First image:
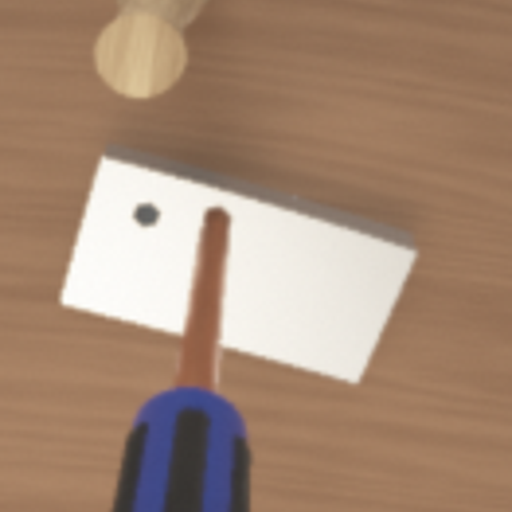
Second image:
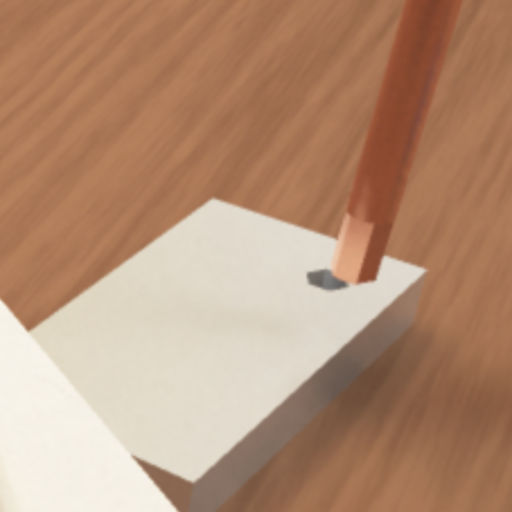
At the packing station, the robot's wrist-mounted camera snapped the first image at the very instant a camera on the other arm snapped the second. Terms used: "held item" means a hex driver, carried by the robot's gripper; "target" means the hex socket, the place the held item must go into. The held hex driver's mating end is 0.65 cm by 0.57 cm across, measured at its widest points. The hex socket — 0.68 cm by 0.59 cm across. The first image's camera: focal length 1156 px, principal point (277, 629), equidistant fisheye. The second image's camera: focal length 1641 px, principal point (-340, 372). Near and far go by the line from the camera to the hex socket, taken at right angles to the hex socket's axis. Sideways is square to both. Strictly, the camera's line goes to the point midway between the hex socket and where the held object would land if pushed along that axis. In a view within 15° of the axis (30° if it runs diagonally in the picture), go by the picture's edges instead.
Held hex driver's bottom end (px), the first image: (216, 217)
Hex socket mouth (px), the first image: (146, 215)
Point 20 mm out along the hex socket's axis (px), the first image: (139, 255)
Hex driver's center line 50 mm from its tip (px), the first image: (202, 325)
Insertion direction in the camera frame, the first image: [-0.02, -0.70, 0.72]
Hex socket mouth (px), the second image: (327, 279)
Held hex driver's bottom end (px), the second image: (352, 274)
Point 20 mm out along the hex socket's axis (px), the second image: (353, 162)
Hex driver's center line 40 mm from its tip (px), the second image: (432, 5)
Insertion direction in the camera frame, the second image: [0.04, 0.82, 0.56]
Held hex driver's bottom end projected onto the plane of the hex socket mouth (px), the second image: (338, 334)
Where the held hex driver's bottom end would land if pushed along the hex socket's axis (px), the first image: (217, 198)
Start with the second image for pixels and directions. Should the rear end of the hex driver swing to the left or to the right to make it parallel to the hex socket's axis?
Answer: Left
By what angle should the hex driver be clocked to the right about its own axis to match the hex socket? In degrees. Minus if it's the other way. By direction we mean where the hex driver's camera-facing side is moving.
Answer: -2
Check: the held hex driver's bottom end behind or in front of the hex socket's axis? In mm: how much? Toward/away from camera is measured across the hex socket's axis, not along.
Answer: In front, 15.1 mm
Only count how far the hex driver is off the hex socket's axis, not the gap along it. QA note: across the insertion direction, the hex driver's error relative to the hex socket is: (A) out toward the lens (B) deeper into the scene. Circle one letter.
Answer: A
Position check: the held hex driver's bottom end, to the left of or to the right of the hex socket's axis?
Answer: Right
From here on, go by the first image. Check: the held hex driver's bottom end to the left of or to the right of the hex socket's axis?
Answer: Right
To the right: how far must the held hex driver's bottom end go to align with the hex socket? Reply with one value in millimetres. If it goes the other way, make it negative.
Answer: -14.4
